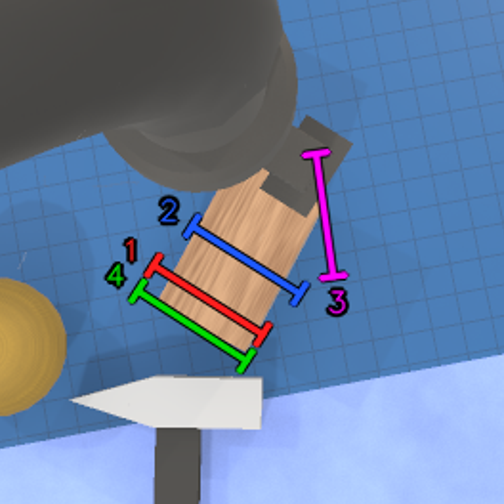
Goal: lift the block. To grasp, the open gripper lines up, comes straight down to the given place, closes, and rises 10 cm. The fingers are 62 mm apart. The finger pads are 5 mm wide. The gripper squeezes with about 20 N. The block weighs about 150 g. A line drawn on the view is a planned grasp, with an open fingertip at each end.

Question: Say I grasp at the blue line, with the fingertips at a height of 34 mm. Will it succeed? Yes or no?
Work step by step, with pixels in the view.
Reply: Open fingertips: (192, 226) and (299, 293)
Way in: clear.
The fingers overlap it by 36 mm from their tips.
Width at the pads: 47 mm
Once gripped, the pads press on it head-on.
Weight: about 150 g
Center of mass: (243, 255), 2 mm horizontally from the middle of where it's gripped
The pads can hold that.
Answer: Yes
